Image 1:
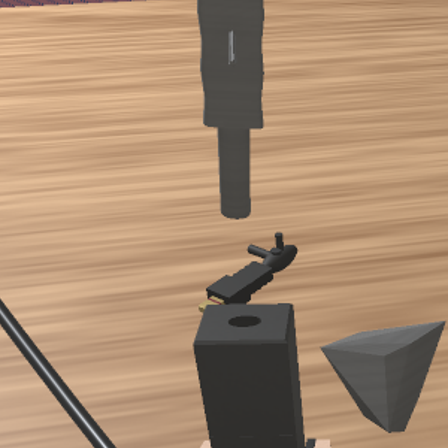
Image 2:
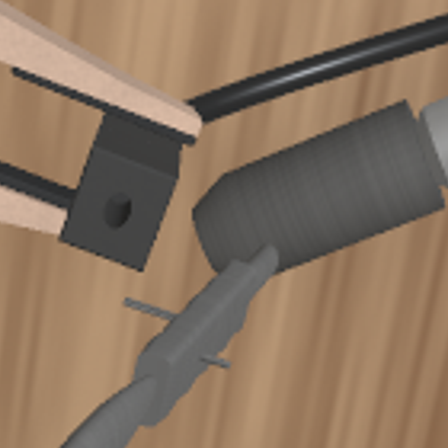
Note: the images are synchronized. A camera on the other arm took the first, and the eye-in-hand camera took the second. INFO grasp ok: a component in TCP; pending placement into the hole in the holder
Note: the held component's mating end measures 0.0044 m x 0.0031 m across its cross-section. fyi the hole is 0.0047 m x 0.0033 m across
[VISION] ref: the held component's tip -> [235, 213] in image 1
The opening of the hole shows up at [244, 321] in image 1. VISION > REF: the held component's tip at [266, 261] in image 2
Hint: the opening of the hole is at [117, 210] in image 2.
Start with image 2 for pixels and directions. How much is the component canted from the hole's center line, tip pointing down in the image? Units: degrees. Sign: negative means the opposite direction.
-2
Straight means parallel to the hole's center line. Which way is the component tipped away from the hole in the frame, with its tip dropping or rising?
rising
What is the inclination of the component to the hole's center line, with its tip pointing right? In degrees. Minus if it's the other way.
15
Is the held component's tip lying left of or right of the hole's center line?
right
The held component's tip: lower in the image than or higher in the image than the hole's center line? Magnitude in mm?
4.4 mm lower
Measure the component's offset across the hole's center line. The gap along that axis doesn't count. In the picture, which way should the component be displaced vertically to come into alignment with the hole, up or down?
Up
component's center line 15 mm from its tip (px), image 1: [233, 119]
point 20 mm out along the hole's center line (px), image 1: [226, 176]
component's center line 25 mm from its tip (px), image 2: [209, 322]
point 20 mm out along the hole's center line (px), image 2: [108, 248]
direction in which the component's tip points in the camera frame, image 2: [0.26, -0.39, 0.88]
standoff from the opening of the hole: 8.4 mm
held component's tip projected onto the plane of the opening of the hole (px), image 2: [264, 245]
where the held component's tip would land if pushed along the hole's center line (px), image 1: [242, 265]
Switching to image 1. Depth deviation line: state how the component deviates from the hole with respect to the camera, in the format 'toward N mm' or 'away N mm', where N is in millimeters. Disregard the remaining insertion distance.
away 18.7 mm
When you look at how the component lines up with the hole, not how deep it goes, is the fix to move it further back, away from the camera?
No
